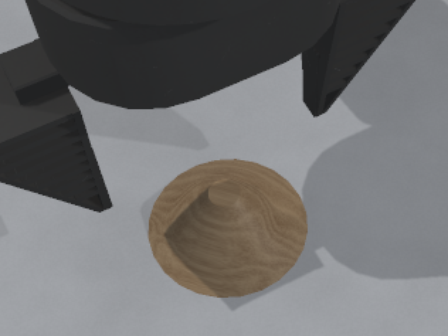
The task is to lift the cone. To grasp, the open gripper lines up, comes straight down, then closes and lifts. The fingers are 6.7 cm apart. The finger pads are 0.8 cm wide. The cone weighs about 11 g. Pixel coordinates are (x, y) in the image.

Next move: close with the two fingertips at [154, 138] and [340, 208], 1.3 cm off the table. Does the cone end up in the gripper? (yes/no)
no
